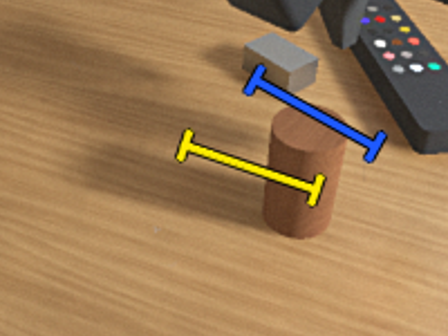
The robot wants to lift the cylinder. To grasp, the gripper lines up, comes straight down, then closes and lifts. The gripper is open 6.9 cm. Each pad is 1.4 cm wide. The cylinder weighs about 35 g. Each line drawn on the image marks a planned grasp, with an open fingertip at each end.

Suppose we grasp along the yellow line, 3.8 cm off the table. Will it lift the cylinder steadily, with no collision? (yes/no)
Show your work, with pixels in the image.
Open fingertips: (184, 145) and (316, 190)
Way in: a finger hits the cylinder at (329, 150).
Answer: no
